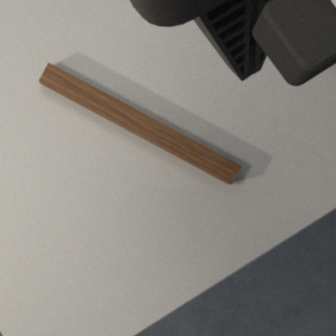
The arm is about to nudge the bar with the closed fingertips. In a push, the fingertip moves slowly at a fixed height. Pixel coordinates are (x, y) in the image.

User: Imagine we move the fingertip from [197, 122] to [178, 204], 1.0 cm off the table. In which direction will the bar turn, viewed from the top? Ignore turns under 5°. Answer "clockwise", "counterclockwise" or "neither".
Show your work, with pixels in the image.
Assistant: In the image, it goes mostly down.
The center of mass is at [139, 124].
The push's line passes right of the center of mass.
Pushing down, right of the center of mass, turns it clockwise.
Answer: clockwise
